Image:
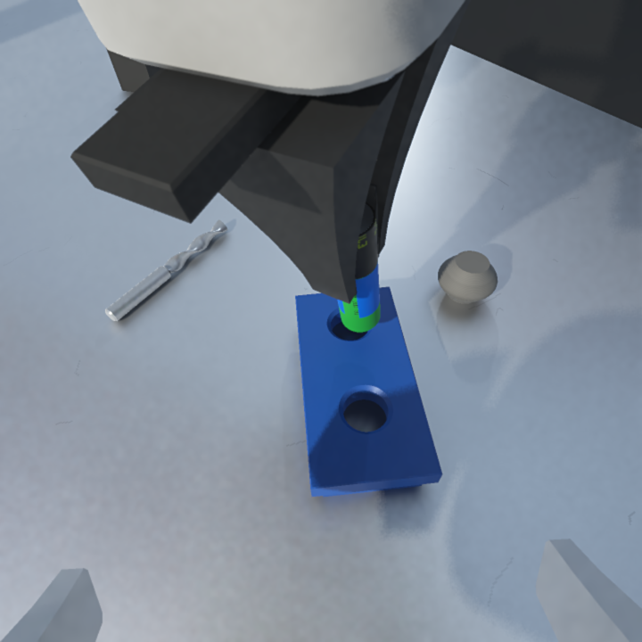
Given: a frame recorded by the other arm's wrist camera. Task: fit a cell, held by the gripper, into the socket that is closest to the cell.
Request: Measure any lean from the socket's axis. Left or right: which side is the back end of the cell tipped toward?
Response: Left
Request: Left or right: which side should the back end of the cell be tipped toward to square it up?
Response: Right
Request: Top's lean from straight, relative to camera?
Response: 9.7° toward the camera.
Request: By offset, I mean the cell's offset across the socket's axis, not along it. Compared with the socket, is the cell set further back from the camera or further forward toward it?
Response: Further forward
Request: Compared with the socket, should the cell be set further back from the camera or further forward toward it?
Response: Further back
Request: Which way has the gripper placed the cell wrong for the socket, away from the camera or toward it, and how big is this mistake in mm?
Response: Toward the camera, 3.2 mm.
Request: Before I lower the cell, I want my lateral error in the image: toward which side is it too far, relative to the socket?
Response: The right.
